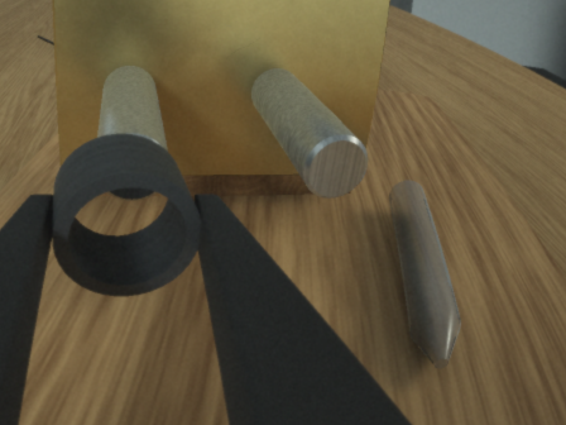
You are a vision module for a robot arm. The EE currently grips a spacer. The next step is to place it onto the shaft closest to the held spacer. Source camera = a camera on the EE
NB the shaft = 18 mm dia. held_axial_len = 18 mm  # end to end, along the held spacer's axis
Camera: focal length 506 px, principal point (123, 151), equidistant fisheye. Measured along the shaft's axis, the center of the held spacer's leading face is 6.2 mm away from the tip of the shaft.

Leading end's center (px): (118, 193)
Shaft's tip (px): (132, 170)
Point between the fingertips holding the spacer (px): (123, 208)
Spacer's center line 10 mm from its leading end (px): (123, 216)
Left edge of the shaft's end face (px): (98, 170)
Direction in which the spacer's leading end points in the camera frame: [-0.11, -0.42, 0.90]
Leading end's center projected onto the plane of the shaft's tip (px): (118, 179)
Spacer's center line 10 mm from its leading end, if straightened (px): (118, 217)
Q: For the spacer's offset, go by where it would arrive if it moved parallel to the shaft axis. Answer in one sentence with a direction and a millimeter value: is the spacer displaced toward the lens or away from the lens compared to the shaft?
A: It is displaced 2.5 mm away from the lens.
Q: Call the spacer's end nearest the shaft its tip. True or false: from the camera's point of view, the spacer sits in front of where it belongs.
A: False
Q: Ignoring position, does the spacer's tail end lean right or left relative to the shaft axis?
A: Right
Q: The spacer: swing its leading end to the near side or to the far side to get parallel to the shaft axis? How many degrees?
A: 0 deg
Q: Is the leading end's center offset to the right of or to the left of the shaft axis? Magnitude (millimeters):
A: 3.2 mm left
